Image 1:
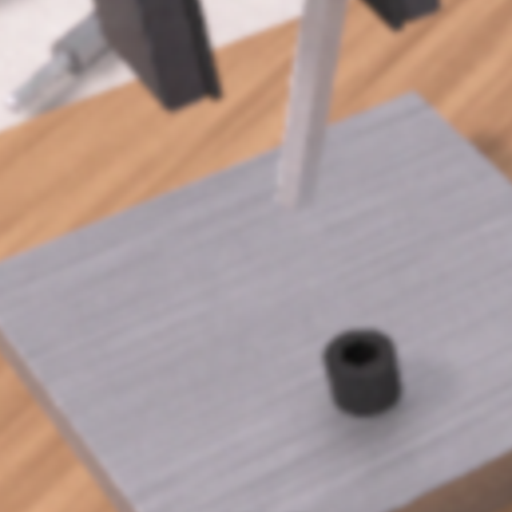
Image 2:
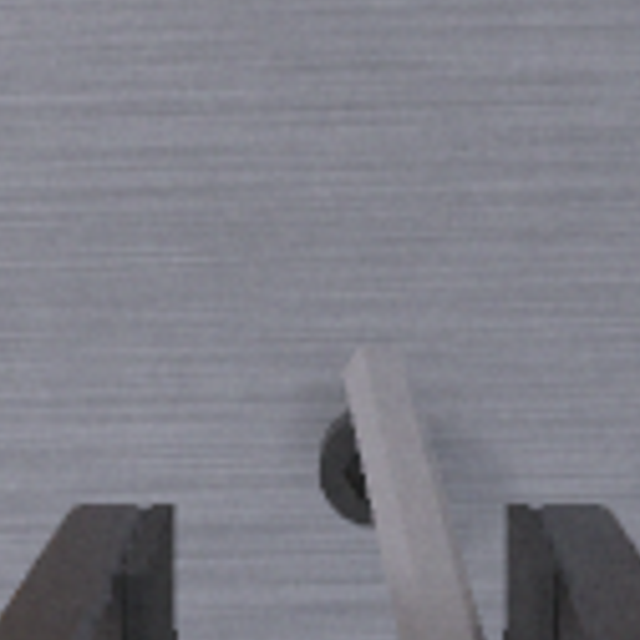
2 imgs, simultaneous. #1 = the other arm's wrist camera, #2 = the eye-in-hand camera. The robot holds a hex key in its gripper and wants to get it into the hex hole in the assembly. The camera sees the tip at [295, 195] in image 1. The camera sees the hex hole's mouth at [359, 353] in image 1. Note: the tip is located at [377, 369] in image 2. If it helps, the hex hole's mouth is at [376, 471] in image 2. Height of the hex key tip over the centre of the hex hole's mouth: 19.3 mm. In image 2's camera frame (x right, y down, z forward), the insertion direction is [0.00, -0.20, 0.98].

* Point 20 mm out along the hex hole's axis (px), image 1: [336, 237]
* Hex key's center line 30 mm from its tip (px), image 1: [318, 42]
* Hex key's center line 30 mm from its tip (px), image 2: [427, 579]
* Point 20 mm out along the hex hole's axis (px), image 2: [380, 513]
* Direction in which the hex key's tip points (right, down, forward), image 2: [-0.09, -0.53, 0.85]
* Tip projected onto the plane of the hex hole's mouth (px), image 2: [373, 342]
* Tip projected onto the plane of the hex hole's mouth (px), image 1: [318, 307]
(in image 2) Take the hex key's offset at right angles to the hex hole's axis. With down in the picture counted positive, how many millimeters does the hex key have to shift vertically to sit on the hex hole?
10.9 mm
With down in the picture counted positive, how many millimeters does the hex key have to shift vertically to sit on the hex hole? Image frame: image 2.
10.9 mm
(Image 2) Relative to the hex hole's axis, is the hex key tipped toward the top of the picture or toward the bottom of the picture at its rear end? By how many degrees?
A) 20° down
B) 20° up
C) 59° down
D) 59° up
A
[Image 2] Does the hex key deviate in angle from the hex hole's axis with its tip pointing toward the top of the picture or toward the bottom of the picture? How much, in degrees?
Up, 20°
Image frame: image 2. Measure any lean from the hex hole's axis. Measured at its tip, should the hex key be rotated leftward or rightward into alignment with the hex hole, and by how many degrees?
Rightward, 5°
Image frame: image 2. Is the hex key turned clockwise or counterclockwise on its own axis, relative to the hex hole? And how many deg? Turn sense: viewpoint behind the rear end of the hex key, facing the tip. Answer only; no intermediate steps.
Clockwise, 1°
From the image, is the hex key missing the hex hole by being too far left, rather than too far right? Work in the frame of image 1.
Yes
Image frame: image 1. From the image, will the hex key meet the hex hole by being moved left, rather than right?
No
